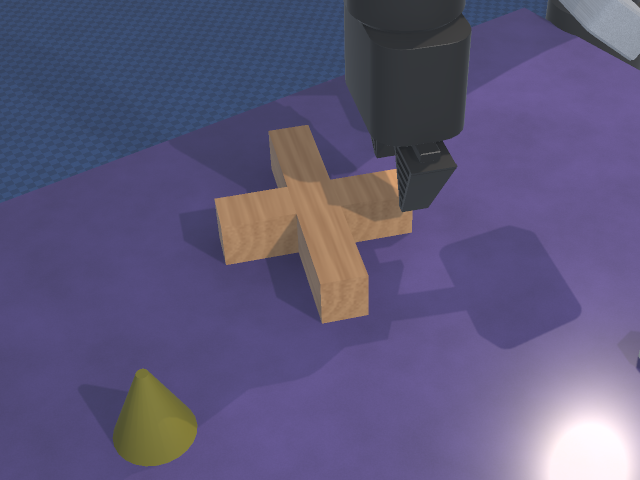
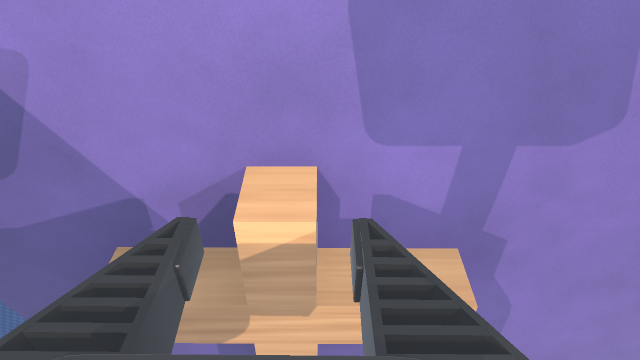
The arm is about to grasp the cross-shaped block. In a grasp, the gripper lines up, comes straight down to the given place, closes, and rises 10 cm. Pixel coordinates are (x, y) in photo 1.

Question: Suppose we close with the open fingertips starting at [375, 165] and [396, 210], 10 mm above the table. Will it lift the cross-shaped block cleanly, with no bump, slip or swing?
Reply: No
